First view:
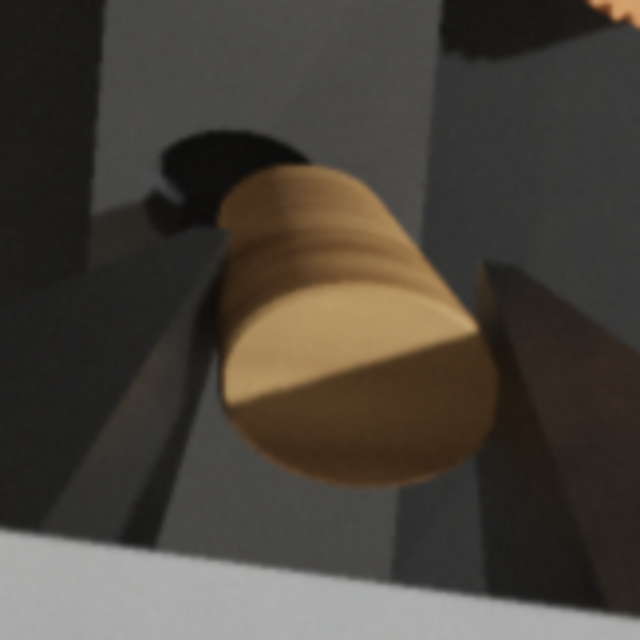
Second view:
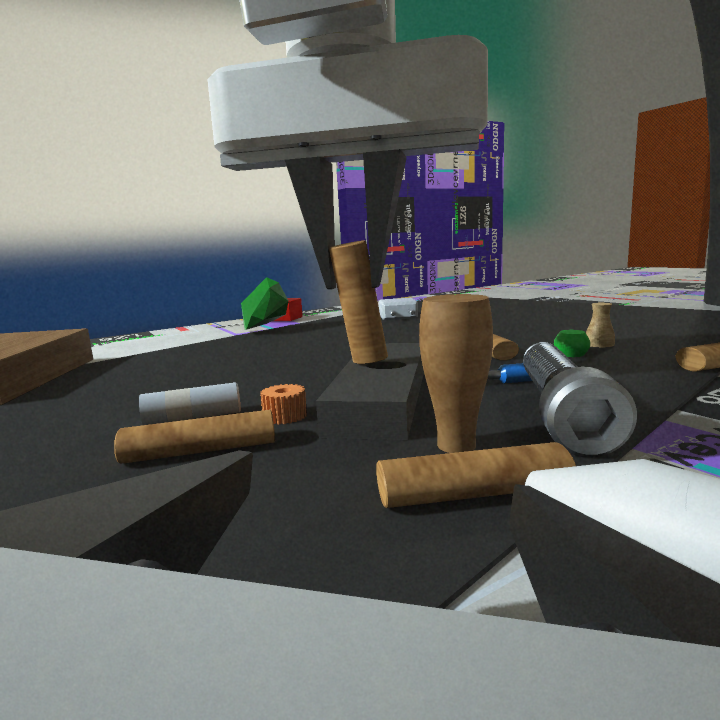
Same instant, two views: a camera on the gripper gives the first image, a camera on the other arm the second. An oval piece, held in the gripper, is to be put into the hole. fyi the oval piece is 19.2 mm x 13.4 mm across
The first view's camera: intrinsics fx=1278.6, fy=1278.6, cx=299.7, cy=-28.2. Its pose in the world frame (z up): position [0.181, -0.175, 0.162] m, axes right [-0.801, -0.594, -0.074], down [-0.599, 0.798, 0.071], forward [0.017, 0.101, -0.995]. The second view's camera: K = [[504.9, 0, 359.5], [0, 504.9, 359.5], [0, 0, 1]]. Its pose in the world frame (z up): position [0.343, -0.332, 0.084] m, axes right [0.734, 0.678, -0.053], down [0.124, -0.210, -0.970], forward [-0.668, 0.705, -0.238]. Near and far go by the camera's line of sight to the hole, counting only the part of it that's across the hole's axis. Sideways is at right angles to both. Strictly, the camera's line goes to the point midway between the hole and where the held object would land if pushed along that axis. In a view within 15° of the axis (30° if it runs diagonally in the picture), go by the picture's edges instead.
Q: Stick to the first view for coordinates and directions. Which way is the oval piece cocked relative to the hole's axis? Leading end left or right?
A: Left
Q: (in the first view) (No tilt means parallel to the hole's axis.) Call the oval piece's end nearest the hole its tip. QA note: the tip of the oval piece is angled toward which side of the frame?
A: Left
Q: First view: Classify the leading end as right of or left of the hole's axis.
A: Right
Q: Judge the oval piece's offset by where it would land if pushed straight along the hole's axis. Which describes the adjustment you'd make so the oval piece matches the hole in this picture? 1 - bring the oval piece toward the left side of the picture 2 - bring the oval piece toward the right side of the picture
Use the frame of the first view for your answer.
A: 1
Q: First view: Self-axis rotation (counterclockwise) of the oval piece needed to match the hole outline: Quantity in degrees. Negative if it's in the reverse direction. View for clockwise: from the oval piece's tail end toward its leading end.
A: 1
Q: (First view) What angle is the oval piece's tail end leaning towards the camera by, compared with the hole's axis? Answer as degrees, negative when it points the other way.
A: 8
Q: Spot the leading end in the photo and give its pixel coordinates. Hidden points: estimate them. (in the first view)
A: [304, 224]
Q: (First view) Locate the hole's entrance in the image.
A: [234, 198]
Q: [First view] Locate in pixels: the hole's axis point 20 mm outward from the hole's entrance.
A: [210, 247]
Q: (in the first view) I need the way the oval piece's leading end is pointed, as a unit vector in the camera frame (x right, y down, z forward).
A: [-0.06, 0.02, 1.00]
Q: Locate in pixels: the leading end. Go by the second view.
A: [370, 359]
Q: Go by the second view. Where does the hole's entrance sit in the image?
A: [385, 365]
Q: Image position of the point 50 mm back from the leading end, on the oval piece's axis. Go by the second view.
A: [351, 267]
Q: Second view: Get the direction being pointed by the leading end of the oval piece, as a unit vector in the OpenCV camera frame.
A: [0.19, 0.93, 0.31]
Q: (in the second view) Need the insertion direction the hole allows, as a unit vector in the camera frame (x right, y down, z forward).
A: [0.05, 0.97, 0.24]
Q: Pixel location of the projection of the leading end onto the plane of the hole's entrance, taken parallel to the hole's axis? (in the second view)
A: [370, 364]
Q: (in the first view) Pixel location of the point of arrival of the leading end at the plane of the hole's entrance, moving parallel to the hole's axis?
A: [305, 217]
